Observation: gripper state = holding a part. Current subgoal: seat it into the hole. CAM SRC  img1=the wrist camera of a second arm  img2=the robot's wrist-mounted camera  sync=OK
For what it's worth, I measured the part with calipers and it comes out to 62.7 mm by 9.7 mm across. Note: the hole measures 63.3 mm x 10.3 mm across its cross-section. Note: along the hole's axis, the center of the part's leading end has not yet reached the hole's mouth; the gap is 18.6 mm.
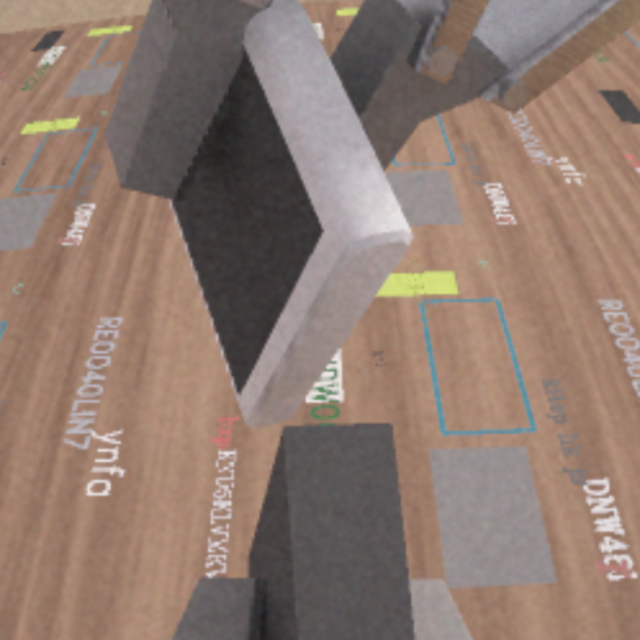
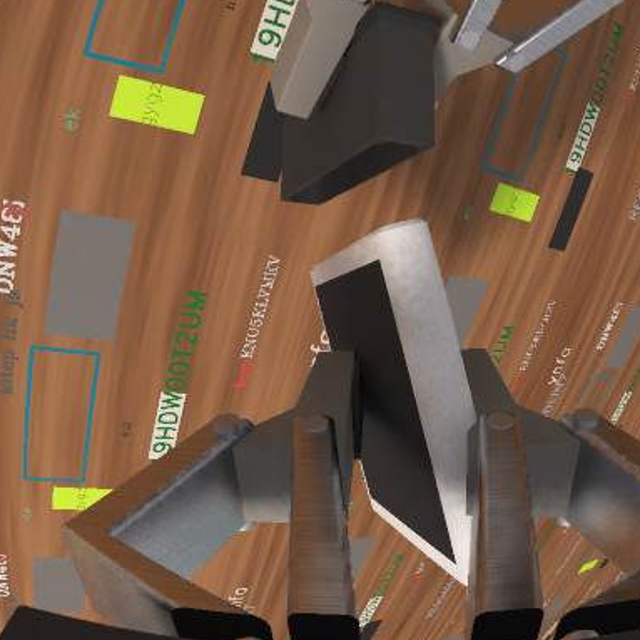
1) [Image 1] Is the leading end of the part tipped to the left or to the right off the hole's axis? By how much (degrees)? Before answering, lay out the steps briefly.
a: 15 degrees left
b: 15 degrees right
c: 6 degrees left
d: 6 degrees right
Leading end at x=316, y=353
30 mm back along its center line: x=249, y=182
If it were straight, that would be at x=300, y=183
The difference has a component of 49.5 px to the left
At about 6.38 px/mm, that's 49.5 / 6.38 = 7.8 mm
Its tail end leans asin(7.8 / 30) = 15° that way, so its leading end points to the right
=> b

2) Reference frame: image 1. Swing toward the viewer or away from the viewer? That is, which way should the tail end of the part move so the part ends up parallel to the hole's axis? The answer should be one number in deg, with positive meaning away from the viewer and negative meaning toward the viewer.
6

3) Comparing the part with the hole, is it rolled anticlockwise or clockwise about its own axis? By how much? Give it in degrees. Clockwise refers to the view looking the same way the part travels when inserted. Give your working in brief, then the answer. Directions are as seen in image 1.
Across its leading end, its midline runs from x=291, y=358 to x=340, y=347
Matched to the hole, that would run from x=290, y=360 to x=341, y=345
So it's rolled about 7° anticlockwise
=> anticlockwise, 7 degrees

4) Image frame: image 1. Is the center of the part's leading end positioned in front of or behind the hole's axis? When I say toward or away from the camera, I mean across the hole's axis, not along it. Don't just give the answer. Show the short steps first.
Image 1: leading end at x=316, y=353, hole at x=303, y=505
Image 2: leading end at x=355, y=248, hole at x=342, y=179
Let g be the gap along the axis, d the offset away from image 1's camera, and s the offset to the right in image 1
s ≈ 3.7 mm
In image 1 it looks 21.4 mm out along the axis: 0.96 g - 0.28 d = 21.4
In image 2 it looks 3.3 mm across the axis (right is positive): -0.51 d - 0.86 s = 3.3
Solving: g = 18.6 mm, d = -12.7 mm
=> in front

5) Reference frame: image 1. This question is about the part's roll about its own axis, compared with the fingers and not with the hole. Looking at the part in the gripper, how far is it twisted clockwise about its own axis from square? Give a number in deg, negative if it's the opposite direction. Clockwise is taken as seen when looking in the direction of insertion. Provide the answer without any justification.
20
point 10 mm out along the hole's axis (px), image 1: x=298, y=442
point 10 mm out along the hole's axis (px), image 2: x=341, y=219
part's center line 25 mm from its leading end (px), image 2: x=384, y=359
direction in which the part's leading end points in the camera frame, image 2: [-0.25, -0.97, 0.06]
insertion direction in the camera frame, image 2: [0.03, -0.99, 0.11]
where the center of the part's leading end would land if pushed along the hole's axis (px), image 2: x=357, y=165
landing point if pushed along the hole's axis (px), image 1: x=327, y=477

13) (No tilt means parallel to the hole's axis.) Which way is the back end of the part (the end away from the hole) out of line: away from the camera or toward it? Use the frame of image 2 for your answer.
Away from the camera

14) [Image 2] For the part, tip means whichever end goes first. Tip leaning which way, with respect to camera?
Toward the camera.
